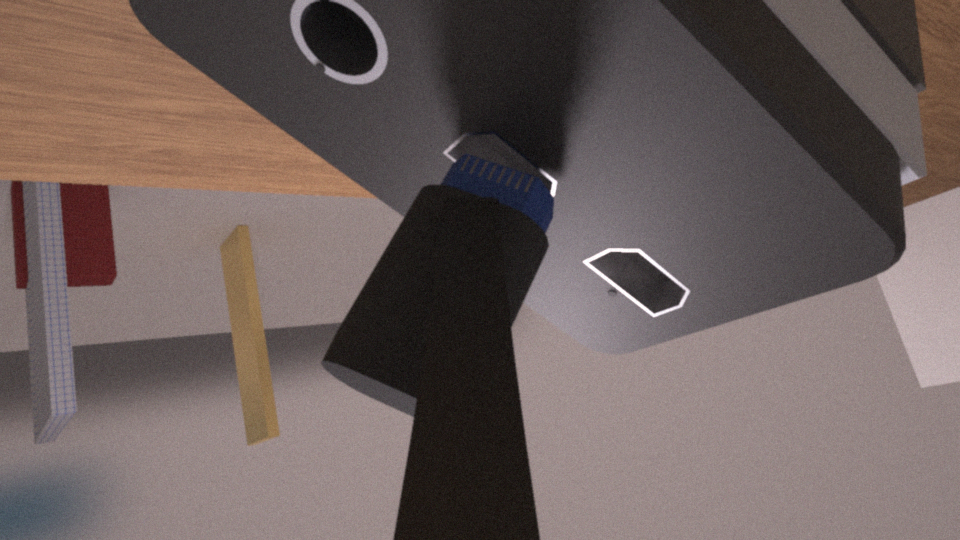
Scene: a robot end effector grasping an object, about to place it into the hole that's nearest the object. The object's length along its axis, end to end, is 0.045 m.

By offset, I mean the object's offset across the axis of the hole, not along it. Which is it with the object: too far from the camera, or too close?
Too close to the camera, 0.9 mm.
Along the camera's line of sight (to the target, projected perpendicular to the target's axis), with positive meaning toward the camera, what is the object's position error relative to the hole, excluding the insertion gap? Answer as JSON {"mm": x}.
{"mm": 0.9}
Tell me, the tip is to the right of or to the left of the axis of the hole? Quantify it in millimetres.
right, 0.3 mm
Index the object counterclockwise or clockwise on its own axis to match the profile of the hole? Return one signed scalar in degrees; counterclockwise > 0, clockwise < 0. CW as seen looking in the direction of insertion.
-37
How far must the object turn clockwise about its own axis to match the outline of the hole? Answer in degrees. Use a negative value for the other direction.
37
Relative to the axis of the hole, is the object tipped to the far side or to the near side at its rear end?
far side
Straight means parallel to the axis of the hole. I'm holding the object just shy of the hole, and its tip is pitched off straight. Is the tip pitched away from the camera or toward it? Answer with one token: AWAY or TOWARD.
TOWARD
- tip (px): (503, 182)
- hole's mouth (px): (505, 172)
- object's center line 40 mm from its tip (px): (405, 368)
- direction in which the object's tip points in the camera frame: [0.42, -0.82, 0.40]
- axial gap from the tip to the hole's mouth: 3.6 mm
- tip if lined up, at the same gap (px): (500, 185)
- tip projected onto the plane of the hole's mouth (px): (508, 169)
